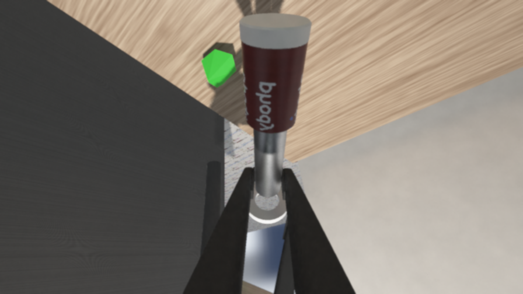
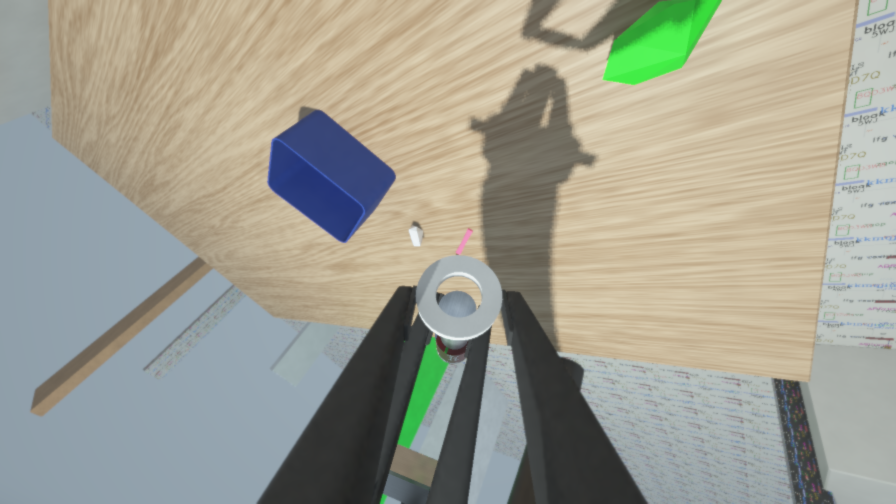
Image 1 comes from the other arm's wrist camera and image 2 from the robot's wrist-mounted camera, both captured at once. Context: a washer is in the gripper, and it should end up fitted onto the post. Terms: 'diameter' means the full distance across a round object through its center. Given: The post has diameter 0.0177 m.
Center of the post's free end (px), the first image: (267, 186)
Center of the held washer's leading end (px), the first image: (267, 198)
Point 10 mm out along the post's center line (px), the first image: (267, 194)
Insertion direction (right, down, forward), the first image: [0.00, -0.72, -0.69]
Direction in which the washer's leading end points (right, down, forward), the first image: [0.00, -0.72, -0.69]
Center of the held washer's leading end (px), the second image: (458, 297)
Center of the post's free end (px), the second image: (457, 309)
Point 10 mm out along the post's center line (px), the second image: (458, 302)
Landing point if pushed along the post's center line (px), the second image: (457, 308)
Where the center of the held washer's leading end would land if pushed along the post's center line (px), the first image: (267, 186)
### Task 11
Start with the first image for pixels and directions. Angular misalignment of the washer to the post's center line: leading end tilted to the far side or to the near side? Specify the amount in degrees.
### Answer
0 degrees
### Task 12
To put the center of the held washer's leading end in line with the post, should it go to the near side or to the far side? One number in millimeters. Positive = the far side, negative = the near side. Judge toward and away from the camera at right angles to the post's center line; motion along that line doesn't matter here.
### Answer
-0.1
